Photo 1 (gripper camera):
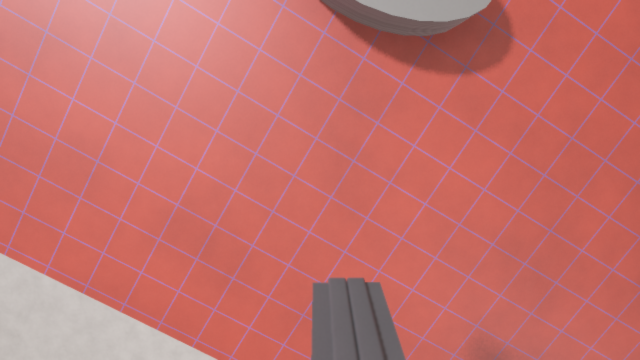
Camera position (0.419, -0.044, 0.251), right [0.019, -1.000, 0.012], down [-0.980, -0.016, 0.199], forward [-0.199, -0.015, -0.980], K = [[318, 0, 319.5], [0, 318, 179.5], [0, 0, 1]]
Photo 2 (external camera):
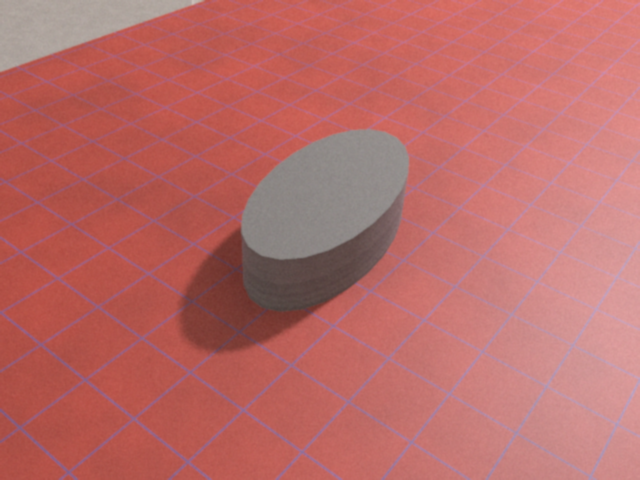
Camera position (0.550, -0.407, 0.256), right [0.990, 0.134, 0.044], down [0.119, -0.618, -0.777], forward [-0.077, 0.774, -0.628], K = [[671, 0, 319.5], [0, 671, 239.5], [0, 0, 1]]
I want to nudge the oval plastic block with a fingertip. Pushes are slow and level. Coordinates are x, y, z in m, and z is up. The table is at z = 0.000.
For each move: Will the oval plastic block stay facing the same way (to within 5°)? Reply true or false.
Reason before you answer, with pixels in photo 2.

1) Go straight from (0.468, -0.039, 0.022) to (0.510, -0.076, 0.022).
Center of mass: (329, 211)
Path: (256, 155) to (310, 194)
Looking along the push, its line passes 0.001 m right of the center of mass.
That leaves almost no lever to turn it.
Answer: true
